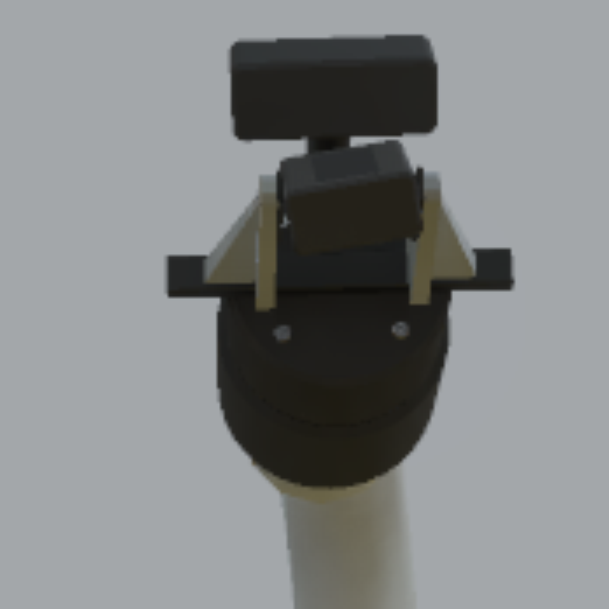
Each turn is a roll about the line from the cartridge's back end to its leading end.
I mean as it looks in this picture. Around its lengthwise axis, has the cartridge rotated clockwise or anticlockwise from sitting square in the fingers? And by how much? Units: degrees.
9° anticlockwise
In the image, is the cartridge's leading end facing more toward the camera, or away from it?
toward
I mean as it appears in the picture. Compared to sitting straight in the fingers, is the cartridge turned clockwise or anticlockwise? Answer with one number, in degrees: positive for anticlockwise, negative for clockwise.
+9
